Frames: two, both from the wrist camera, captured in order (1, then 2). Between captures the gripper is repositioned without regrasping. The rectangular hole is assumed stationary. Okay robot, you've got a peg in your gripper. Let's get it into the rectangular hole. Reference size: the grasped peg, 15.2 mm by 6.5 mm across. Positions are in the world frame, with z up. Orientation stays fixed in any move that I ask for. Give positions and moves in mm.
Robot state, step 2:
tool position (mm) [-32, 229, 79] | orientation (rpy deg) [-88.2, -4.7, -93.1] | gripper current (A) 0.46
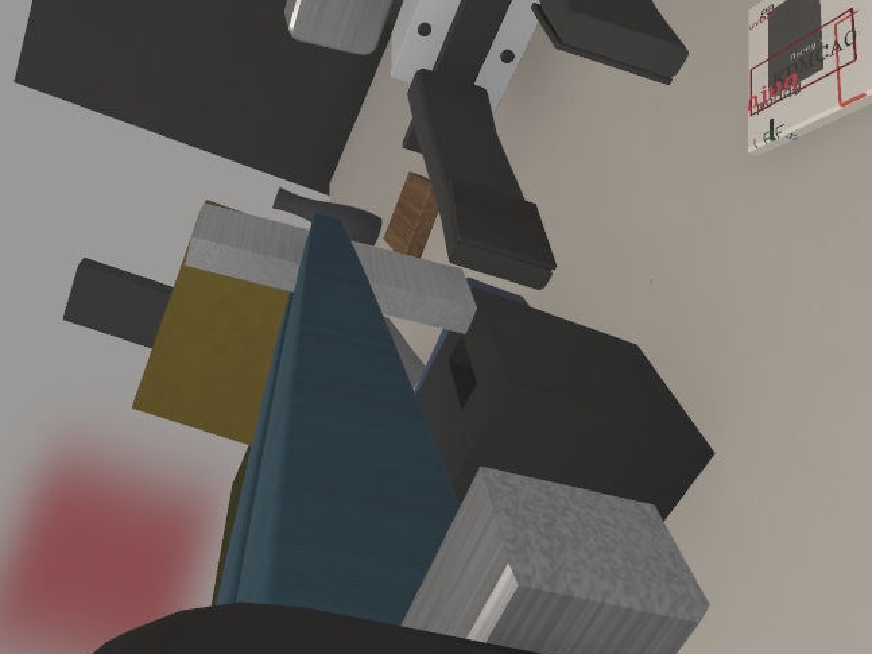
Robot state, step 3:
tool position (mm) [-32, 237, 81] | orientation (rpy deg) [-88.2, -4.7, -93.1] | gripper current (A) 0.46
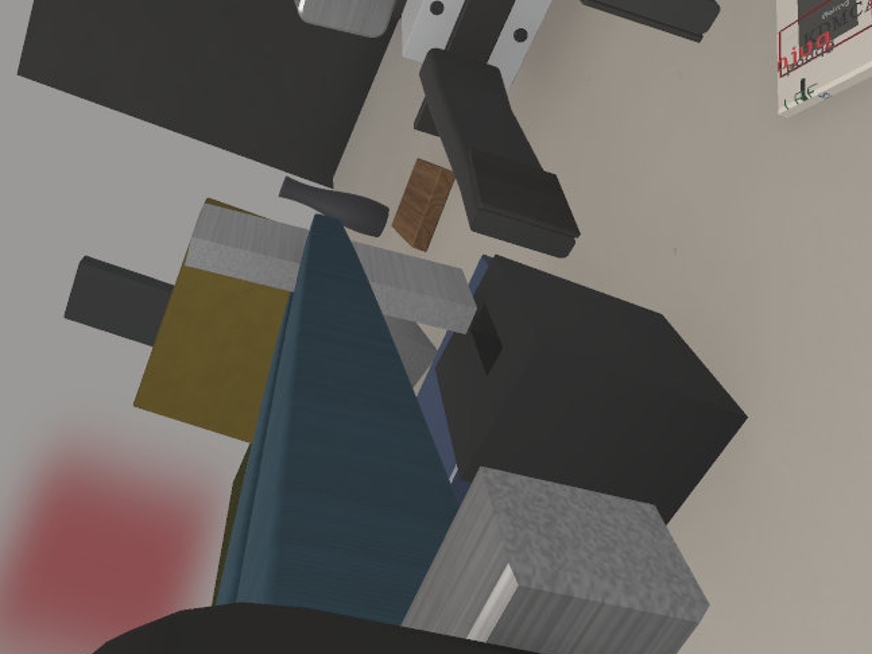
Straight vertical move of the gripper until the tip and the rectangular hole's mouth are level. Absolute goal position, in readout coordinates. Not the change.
[-32, 237, 79]
